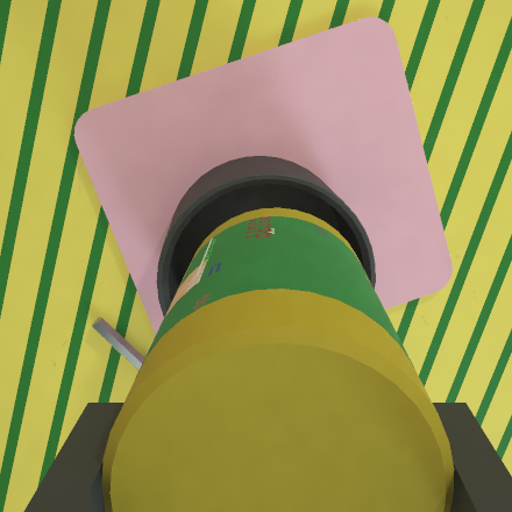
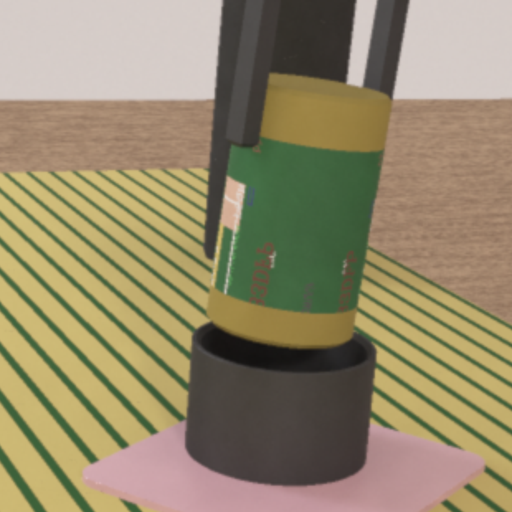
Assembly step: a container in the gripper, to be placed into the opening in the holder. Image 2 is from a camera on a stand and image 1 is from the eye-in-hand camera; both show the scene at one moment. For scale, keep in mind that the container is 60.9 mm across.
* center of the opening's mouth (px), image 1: (268, 282)
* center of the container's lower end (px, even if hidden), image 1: (275, 294)
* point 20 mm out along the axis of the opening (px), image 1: (273, 304)
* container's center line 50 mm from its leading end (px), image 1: (276, 362)
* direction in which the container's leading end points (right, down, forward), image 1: [0.00, -0.24, 0.97]
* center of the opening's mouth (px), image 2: (284, 342)
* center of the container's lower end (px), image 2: (278, 327)
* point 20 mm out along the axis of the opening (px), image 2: (288, 296)
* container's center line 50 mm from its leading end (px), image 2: (297, 209)
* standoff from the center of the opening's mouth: 6.2 mm
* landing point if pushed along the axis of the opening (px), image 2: (277, 341)
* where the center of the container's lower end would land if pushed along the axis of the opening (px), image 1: (273, 288)
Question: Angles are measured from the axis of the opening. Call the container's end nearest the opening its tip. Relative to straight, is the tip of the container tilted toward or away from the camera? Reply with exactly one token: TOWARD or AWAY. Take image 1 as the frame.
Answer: AWAY
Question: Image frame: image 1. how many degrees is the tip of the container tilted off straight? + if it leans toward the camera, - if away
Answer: -2°
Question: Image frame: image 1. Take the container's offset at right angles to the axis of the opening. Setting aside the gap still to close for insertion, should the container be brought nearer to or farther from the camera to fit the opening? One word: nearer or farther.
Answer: nearer
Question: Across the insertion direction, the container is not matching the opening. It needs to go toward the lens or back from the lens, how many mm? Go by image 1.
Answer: Toward the lens, 2.5 mm.
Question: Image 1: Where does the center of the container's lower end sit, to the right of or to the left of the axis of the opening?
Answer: right
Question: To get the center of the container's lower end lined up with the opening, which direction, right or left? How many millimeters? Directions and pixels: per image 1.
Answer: left, 1.4 mm
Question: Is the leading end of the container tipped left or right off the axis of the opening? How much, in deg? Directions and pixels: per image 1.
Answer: right, 5°
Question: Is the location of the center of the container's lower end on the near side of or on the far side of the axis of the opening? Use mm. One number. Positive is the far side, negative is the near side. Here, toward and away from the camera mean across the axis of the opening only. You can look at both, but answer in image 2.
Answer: 0.3
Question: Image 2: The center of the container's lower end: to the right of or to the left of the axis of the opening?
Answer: left
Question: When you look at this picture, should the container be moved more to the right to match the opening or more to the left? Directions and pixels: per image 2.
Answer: right
